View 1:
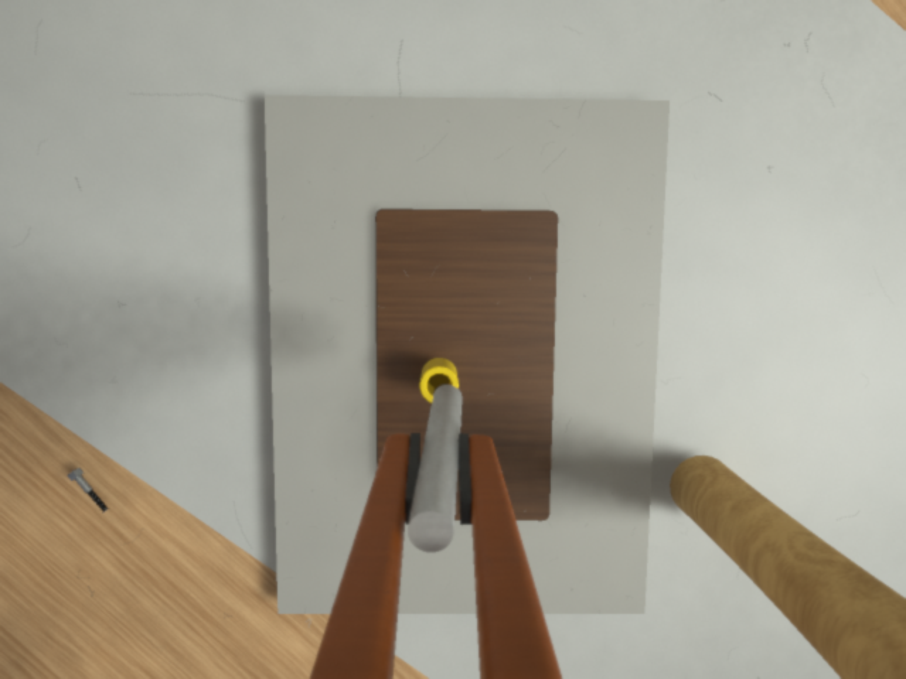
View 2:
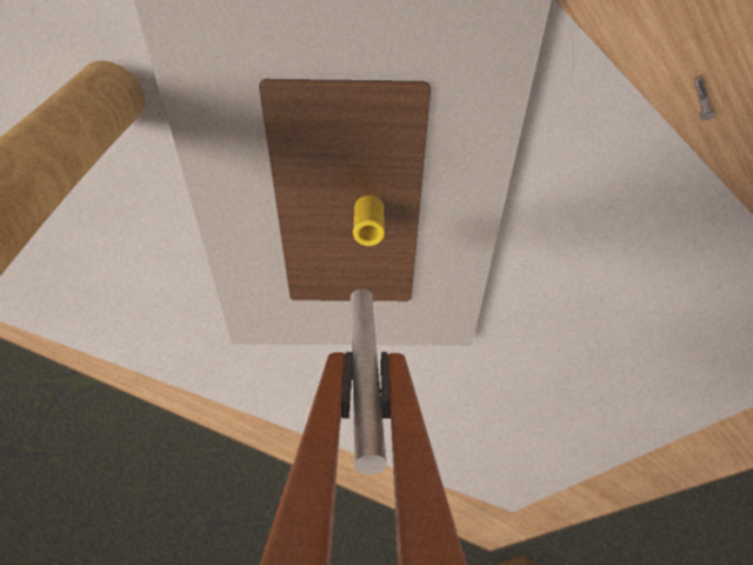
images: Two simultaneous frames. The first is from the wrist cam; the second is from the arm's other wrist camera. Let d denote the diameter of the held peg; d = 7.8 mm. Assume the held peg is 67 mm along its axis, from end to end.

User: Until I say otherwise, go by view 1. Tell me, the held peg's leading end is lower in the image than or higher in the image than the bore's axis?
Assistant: Higher
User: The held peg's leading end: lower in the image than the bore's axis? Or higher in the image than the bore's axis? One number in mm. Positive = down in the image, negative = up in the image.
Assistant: -3.2
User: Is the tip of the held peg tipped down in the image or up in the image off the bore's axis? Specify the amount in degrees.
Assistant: Up, 7°
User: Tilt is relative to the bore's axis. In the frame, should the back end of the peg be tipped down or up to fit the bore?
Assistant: up
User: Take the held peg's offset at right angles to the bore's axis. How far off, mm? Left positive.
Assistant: -2.4 mm
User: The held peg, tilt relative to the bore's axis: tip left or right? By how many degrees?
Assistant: Right, 3°
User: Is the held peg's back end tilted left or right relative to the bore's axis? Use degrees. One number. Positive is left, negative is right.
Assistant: 3
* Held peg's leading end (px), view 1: (447, 398)
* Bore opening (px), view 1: (439, 385)
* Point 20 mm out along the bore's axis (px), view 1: (438, 399)
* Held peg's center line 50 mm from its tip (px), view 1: (436, 485)
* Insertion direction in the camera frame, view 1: [-0.02, -0.13, 0.99]
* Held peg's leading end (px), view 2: (361, 297)
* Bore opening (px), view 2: (368, 233)
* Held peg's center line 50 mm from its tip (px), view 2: (367, 409)
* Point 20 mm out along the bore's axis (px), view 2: (368, 266)
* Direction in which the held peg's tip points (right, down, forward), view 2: [-0.06, -0.57, 0.82]
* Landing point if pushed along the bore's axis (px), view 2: (363, 240)
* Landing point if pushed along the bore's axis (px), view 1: (446, 375)
